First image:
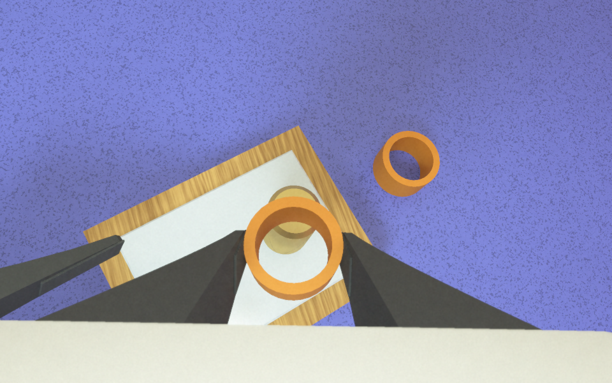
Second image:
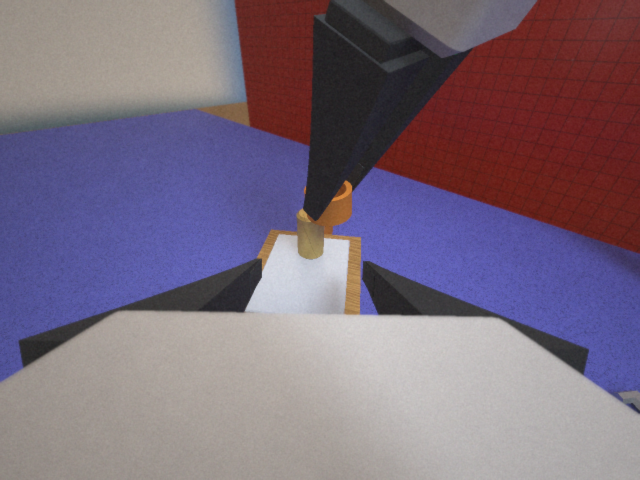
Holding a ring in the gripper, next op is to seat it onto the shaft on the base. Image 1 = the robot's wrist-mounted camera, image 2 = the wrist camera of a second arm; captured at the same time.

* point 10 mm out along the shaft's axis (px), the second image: [310, 201]
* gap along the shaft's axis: 8 mm
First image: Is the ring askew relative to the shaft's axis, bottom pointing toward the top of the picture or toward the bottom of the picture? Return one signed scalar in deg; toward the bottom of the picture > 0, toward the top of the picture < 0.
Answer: +1
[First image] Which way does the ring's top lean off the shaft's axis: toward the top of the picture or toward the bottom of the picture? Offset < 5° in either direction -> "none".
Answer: none
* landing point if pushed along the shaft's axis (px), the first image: [291, 258]
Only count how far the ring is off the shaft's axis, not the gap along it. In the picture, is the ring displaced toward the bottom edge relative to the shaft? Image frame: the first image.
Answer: Yes
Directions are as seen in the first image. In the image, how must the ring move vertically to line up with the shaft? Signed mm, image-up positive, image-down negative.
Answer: +20 mm
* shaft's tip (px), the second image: [310, 212]
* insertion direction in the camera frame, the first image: [-0.14, 0.28, 0.95]
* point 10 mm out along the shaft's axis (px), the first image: [298, 204]
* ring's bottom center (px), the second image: [329, 212]
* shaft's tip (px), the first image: [295, 210]
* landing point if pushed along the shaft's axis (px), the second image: [328, 221]
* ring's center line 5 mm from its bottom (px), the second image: [329, 207]
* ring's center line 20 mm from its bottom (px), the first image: [293, 244]
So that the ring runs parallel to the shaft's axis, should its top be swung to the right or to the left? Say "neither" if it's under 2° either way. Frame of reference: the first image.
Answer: right
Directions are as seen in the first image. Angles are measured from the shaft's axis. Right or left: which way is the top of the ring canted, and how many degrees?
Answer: Left, 7 degrees
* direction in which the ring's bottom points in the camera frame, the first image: [-0.03, 0.30, 0.95]
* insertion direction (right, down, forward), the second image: [-0.02, 0.81, 0.58]
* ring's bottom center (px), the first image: [293, 255]
